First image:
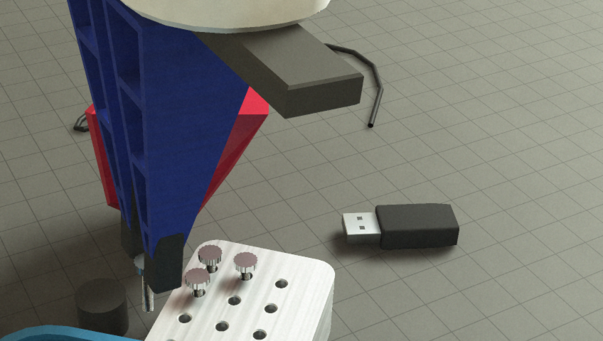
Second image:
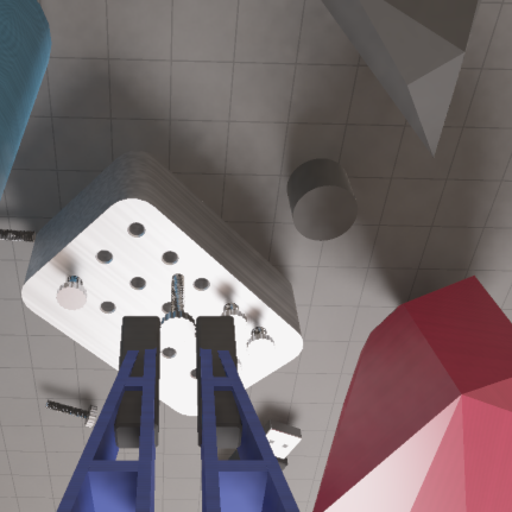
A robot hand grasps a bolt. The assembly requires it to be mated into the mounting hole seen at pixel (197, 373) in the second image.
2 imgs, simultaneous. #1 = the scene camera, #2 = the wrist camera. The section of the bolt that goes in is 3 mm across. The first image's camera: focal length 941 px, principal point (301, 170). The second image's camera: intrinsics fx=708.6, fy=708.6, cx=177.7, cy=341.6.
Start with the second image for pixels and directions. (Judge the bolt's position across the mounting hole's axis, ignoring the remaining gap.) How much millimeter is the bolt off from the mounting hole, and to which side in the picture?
4.2 mm to the left
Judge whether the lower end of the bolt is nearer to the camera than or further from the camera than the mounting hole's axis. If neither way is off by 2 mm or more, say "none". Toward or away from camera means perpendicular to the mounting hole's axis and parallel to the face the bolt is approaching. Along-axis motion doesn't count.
nearer
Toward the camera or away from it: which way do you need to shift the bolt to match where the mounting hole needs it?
Away
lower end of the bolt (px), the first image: (147, 308)
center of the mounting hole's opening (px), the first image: (280, 283)
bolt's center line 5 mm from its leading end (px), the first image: (147, 294)
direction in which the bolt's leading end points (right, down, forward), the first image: [-0.09, 0.83, 0.55]
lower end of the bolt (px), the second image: (178, 277)
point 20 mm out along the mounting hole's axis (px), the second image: (198, 430)
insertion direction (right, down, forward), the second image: [0.00, -0.68, 0.74]
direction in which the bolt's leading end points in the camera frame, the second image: [0.00, -0.72, 0.70]
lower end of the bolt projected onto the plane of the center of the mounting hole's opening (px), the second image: (178, 240)
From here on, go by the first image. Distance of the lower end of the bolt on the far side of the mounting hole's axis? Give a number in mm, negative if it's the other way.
-23.9
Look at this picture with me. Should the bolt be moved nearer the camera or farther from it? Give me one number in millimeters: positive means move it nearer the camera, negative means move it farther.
-23.9 mm
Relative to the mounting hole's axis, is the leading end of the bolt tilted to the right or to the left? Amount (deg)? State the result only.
left, 3°
